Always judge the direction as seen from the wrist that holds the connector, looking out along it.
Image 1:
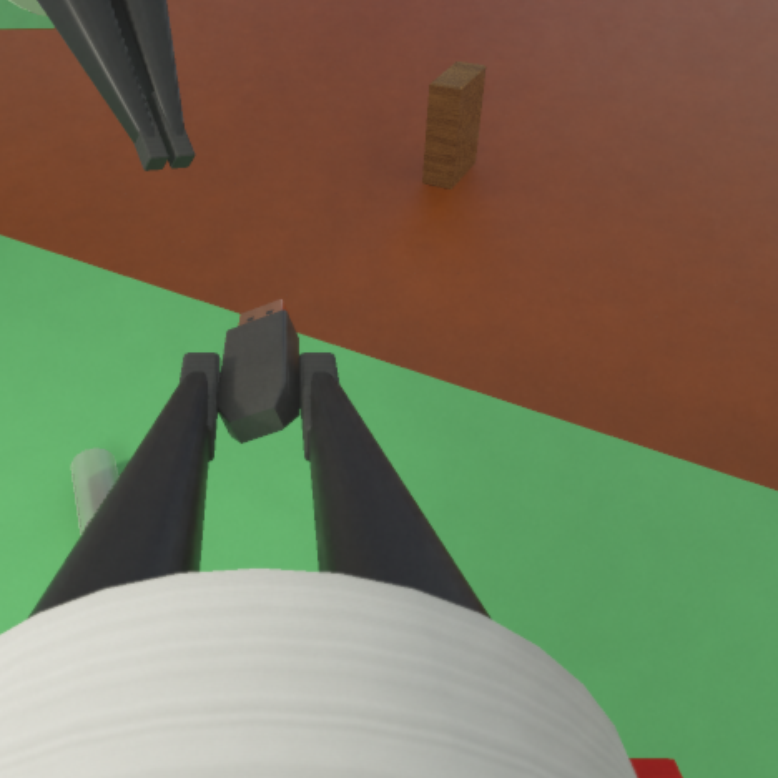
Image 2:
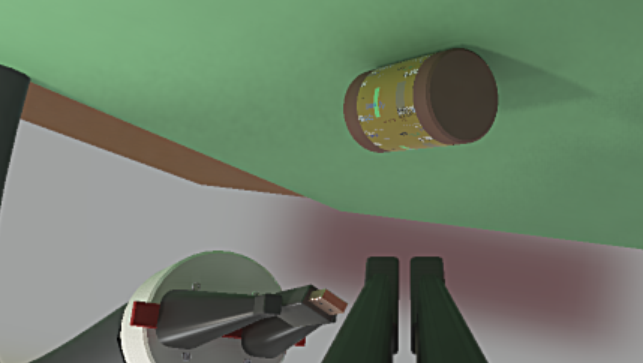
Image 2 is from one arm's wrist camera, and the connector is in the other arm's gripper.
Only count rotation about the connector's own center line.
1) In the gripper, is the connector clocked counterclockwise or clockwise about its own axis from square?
counterclockwise

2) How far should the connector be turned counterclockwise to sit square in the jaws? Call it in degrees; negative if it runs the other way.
-23
